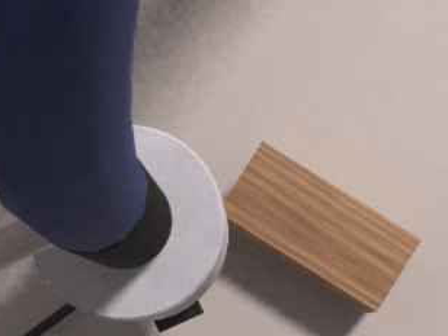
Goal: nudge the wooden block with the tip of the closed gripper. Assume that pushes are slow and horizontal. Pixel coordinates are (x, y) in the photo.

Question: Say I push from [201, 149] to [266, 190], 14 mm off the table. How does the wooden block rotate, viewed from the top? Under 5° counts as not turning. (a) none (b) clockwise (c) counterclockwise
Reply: a
